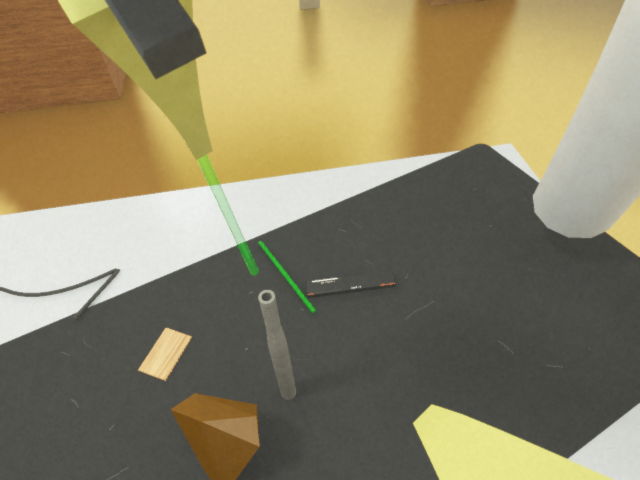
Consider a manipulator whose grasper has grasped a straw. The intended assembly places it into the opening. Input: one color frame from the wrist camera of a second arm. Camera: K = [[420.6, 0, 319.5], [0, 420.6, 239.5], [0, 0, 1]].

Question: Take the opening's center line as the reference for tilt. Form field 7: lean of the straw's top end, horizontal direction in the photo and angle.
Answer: Left, 7°
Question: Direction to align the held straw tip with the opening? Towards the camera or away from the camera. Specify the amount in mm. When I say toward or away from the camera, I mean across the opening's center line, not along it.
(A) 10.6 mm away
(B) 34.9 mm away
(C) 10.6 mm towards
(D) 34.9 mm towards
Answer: C
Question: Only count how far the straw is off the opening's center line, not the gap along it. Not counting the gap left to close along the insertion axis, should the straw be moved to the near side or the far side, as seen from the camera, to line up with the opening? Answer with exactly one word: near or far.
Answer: near
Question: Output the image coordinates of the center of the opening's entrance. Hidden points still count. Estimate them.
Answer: (266, 296)
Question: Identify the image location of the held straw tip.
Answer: (254, 272)
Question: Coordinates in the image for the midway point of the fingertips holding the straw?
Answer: (192, 136)
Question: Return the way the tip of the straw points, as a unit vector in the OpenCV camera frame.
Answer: [0.14, 0.63, 0.76]
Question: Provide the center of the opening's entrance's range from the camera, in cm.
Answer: 24.6 cm
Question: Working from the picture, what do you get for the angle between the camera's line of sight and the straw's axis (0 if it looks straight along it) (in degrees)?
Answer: 39
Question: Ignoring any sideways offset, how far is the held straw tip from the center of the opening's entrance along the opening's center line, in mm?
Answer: 11.5 mm
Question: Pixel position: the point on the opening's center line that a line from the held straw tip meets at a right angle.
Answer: (264, 285)
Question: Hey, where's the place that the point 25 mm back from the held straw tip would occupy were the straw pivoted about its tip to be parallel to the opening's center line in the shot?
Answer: (247, 244)
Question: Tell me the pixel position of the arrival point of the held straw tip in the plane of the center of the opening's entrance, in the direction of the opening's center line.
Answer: (257, 283)
